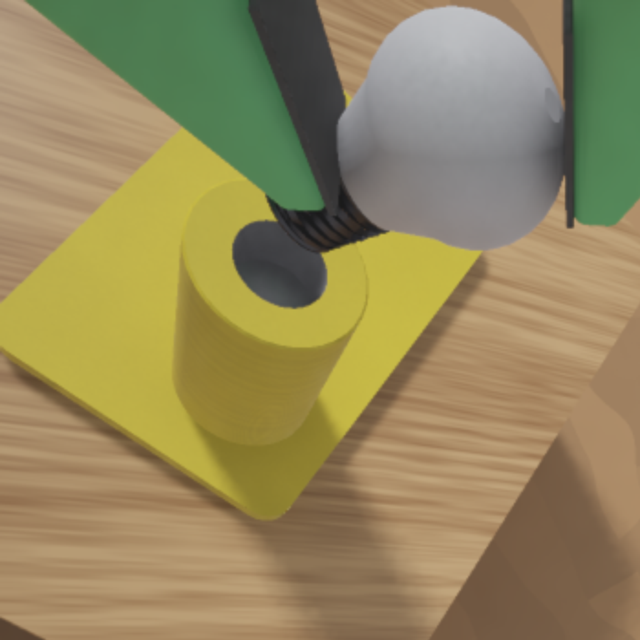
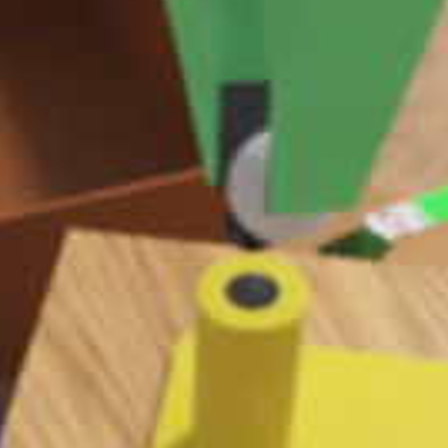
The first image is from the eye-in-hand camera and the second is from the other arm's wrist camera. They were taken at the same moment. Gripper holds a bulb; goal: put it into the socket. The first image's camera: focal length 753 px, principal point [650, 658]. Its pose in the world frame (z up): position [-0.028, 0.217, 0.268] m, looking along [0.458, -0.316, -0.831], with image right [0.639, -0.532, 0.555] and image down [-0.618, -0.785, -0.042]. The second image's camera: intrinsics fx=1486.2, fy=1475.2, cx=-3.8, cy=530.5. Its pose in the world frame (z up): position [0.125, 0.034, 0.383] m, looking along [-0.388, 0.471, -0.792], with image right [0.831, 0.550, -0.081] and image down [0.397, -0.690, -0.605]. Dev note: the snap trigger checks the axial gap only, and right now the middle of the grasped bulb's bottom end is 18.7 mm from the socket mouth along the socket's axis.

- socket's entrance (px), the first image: [281, 264]
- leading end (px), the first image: [300, 202]
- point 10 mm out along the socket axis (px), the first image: [292, 229]
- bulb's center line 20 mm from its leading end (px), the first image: [427, 153]
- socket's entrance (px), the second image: [252, 291]
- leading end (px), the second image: [250, 227]
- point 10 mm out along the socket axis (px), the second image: [254, 257]
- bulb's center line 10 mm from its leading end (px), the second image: [263, 211]
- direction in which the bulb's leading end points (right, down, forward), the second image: [-0.09, 0.12, 0.99]
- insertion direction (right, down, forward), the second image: [0.08, 0.60, 0.79]
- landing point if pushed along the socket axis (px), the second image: [246, 291]
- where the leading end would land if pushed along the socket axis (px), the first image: [278, 272]
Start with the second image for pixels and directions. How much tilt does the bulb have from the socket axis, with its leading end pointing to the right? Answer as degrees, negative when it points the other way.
-13.7
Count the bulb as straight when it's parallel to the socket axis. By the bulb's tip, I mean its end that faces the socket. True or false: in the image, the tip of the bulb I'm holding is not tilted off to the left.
False
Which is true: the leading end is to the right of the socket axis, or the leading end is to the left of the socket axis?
left
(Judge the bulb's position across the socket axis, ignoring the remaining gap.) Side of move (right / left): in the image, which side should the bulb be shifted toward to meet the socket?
Right
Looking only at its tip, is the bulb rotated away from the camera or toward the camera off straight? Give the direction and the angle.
Away from the camera, 29.3°
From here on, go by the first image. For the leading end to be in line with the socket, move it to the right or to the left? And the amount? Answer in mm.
0.0 mm
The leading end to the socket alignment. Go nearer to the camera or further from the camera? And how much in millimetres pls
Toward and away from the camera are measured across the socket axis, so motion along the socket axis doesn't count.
1.4 mm further
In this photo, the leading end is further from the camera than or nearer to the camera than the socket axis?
nearer
